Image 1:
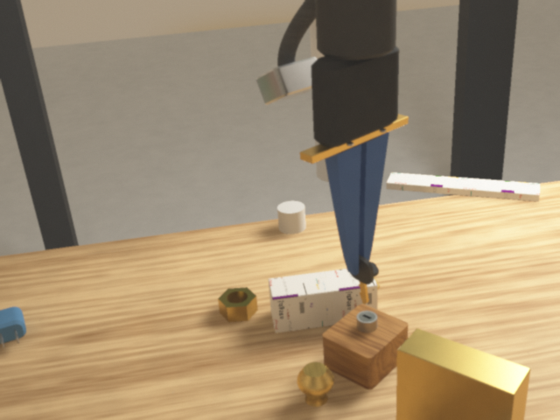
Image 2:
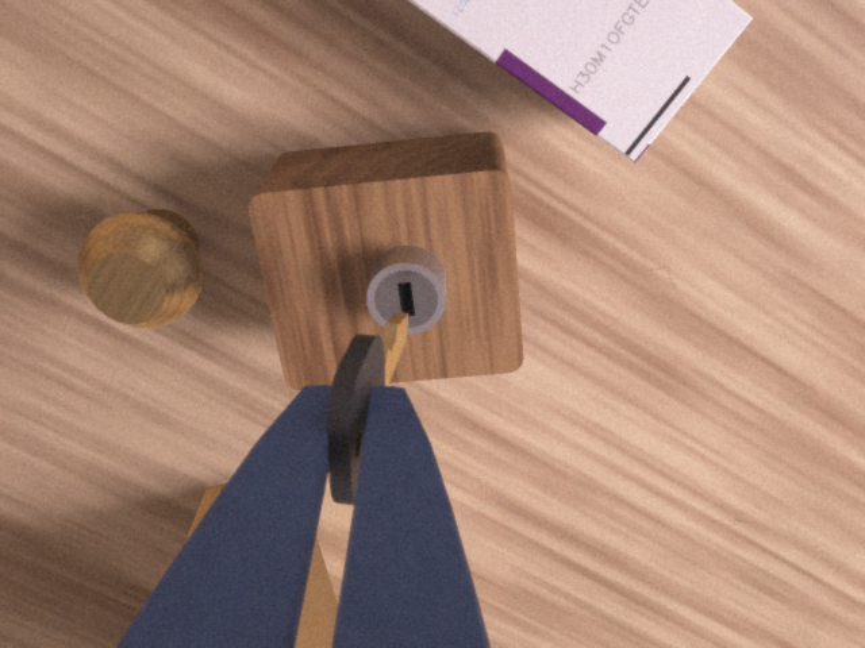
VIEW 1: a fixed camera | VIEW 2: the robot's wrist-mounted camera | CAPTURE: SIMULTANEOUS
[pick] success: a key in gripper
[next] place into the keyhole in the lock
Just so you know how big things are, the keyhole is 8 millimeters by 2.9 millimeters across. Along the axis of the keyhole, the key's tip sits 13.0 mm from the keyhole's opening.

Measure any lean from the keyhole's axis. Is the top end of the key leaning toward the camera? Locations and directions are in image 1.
Yes
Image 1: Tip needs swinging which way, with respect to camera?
Toward the camera.
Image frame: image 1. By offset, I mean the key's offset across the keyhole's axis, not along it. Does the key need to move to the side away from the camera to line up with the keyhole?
No
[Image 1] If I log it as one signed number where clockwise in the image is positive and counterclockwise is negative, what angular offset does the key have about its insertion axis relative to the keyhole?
7°
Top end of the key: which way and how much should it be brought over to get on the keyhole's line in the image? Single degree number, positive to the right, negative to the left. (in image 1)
5°
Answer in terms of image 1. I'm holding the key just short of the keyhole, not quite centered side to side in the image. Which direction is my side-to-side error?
Leftward.
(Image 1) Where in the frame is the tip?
[364, 303]
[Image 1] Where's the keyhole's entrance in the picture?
[366, 316]
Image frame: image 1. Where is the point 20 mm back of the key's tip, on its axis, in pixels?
[362, 284]
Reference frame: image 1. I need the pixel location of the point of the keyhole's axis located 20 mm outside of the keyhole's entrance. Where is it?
[366, 296]
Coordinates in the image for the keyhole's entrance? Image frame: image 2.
[406, 299]
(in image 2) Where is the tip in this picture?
[401, 317]
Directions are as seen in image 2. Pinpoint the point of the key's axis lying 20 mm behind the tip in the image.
[380, 368]
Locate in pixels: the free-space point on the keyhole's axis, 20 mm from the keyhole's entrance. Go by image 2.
[401, 343]
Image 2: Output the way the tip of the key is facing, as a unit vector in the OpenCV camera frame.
[0.17, -0.46, 0.87]
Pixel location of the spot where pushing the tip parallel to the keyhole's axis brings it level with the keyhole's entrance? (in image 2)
[404, 290]
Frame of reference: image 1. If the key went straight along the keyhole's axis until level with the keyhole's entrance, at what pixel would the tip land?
[364, 315]
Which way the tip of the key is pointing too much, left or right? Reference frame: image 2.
It points too much to the right.
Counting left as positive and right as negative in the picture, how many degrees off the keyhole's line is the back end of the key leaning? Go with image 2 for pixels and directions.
8°
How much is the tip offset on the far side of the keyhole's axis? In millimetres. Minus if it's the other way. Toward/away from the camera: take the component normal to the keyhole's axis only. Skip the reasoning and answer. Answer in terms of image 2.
-2.0
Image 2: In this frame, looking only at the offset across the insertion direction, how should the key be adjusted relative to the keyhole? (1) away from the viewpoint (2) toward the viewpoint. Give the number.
1
